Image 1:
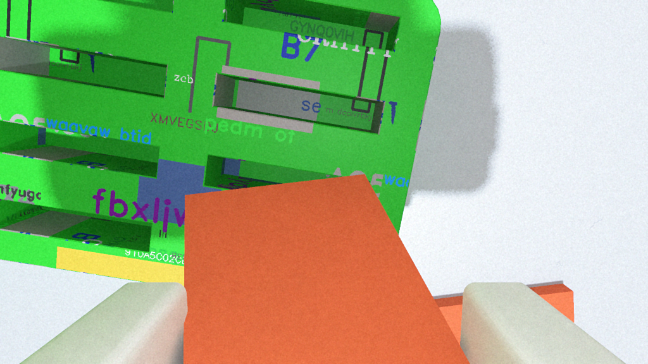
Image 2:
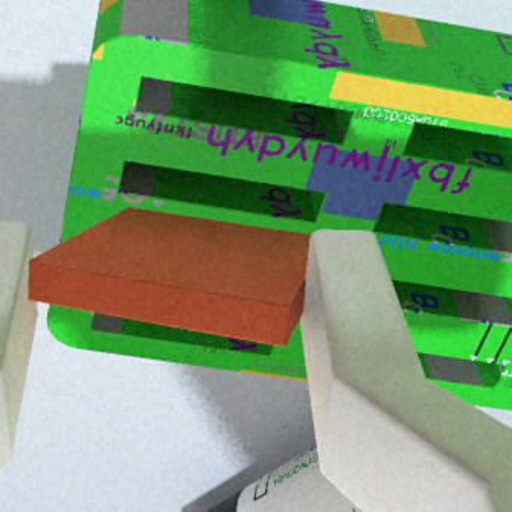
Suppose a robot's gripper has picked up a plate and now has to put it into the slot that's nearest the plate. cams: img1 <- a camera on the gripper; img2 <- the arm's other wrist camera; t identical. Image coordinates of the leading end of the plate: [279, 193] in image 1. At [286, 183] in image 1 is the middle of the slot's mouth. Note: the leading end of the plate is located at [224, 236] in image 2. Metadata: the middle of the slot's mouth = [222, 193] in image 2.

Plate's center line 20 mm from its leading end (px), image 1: [298, 263]
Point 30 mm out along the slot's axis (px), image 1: [268, 214]
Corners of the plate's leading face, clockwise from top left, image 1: [184, 194], [364, 173], [361, 192], [189, 215]
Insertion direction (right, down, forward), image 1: [0.00, -0.17, 0.99]
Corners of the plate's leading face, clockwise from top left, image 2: [129, 207], [328, 237], [325, 267], [126, 236]
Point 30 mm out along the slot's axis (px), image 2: [227, 302]
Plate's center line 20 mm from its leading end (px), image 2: [198, 259]
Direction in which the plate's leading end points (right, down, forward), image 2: [0.27, -0.02, 0.96]
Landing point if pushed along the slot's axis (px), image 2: [222, 193]
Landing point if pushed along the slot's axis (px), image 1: [286, 183]

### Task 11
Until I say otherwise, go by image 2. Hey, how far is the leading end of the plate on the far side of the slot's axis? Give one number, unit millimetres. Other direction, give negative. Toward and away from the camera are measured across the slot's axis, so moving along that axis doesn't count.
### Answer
0

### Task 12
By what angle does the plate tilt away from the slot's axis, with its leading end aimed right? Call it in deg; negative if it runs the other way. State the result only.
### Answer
13

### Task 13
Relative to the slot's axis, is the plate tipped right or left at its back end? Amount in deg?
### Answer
13° left

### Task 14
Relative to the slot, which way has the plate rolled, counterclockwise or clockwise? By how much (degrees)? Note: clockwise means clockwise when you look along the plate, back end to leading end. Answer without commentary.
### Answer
10° counterclockwise

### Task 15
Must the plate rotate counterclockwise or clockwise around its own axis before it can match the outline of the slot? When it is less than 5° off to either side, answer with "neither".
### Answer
Clockwise

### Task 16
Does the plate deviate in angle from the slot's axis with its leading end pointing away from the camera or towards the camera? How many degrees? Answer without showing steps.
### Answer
30° away

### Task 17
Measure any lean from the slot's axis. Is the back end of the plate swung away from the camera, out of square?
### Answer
No

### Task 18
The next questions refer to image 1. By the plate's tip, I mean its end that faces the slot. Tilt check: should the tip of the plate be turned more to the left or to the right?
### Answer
right

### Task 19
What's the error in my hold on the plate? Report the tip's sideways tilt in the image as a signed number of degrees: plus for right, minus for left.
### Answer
-15°
